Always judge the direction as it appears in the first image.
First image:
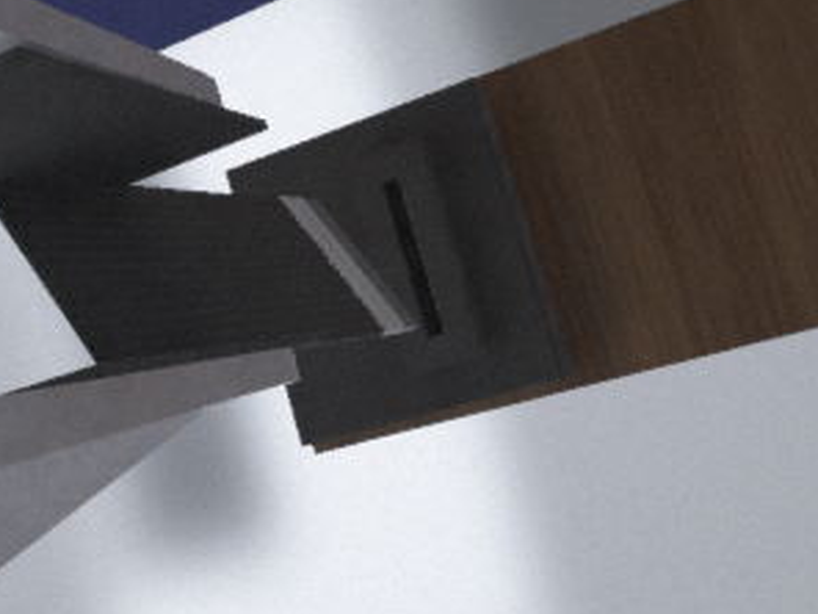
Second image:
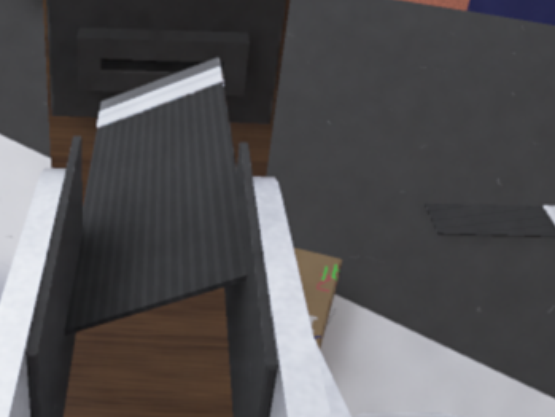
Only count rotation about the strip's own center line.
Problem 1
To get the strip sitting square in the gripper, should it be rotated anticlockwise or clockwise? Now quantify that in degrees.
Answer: 24° clockwise
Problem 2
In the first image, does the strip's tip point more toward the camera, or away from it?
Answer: away
